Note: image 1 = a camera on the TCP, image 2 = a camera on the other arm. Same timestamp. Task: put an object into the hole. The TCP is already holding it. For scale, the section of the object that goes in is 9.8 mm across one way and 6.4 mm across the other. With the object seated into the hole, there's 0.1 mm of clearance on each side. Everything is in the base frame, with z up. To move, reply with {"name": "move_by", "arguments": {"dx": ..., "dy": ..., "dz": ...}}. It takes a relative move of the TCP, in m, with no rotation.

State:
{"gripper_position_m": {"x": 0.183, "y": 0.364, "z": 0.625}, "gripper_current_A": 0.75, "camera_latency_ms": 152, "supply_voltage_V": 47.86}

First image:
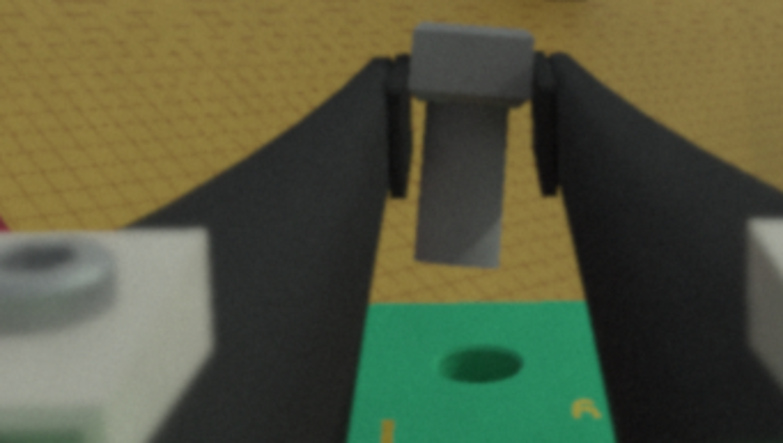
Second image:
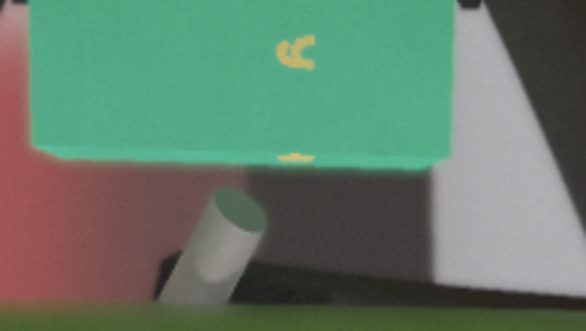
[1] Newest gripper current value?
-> 0.75 A
